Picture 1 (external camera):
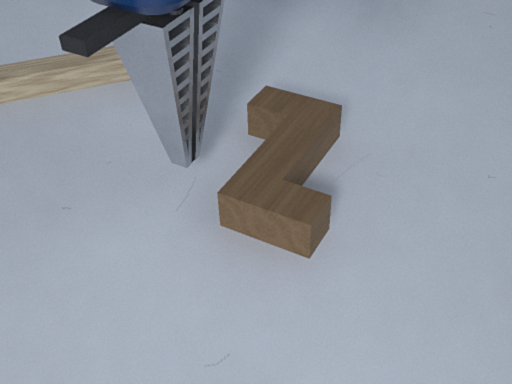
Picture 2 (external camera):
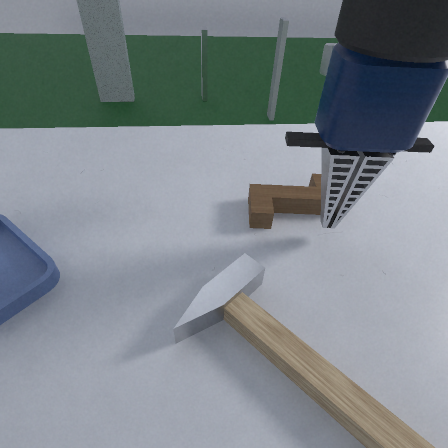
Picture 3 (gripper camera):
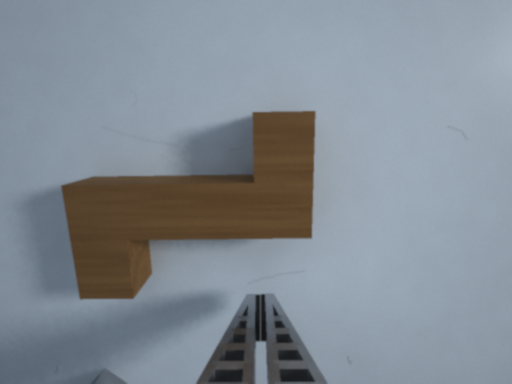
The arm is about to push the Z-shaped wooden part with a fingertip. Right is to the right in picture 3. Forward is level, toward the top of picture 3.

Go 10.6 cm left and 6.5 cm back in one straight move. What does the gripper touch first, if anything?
The hammer
